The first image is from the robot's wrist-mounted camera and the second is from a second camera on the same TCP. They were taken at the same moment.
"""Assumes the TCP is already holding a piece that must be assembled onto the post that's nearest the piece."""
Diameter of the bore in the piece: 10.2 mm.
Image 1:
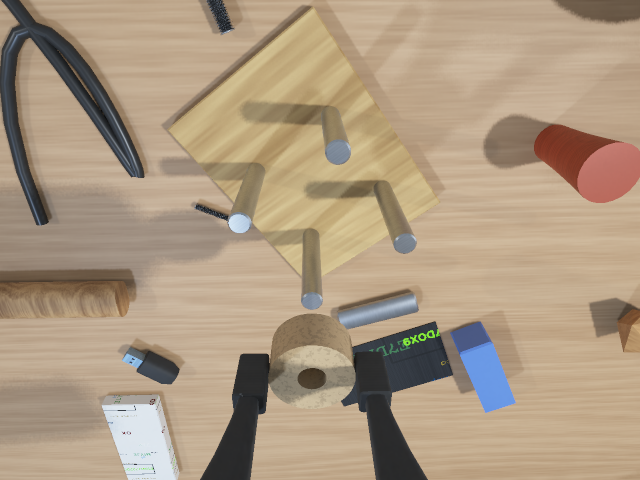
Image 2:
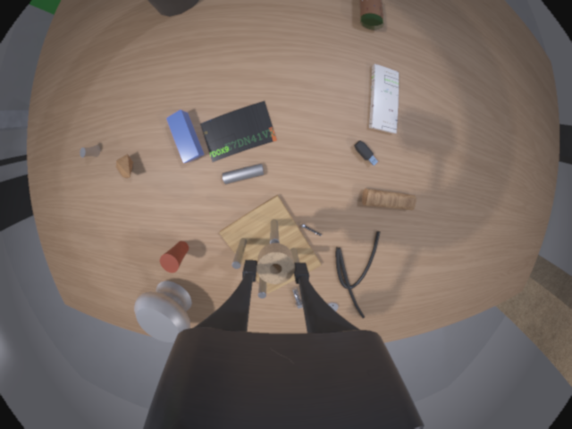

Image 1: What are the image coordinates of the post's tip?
(311, 302)
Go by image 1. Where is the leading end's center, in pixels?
(311, 344)
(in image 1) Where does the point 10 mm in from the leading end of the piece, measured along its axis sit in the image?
(311, 363)
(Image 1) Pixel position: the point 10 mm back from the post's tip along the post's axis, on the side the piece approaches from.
(312, 316)
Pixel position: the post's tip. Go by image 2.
(274, 243)
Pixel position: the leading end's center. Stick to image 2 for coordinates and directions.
(275, 258)
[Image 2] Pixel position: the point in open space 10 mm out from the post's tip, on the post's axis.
(274, 247)
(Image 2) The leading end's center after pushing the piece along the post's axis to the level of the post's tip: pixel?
(274, 244)
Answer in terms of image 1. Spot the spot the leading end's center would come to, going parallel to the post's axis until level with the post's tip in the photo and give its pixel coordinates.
(311, 299)
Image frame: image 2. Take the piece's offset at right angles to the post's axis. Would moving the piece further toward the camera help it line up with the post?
Yes
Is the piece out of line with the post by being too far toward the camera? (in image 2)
No
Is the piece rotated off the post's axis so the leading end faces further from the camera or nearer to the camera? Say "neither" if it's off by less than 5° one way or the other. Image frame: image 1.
neither
